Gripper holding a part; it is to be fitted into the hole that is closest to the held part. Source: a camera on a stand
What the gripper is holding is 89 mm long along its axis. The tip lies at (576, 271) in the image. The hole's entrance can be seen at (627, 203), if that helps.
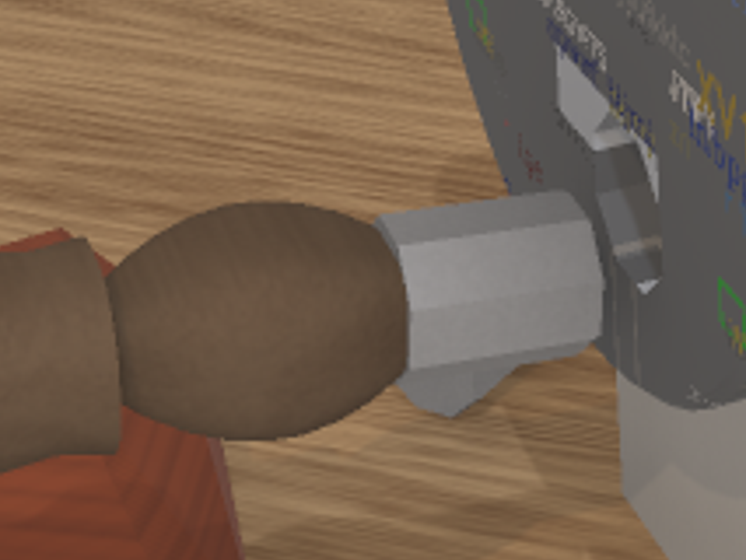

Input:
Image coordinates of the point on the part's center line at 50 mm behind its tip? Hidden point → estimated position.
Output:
(42, 352)

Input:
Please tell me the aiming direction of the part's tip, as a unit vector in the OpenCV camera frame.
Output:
[0.88, -0.11, 0.46]

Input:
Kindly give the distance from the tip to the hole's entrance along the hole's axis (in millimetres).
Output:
4.2 mm

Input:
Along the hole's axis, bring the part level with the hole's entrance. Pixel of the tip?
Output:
(616, 261)

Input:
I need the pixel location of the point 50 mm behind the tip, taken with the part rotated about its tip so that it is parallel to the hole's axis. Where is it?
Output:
(50, 407)

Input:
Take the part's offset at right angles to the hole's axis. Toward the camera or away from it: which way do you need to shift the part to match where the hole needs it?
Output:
Toward

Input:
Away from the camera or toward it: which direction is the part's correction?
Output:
Toward the camera.

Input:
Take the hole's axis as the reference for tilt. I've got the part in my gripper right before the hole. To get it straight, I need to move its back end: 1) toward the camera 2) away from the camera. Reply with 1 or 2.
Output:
2

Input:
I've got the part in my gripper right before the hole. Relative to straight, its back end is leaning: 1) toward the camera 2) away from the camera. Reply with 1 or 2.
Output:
1

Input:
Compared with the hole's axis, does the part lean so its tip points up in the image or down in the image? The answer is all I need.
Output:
down

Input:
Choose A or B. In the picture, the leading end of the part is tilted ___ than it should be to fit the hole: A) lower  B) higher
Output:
A
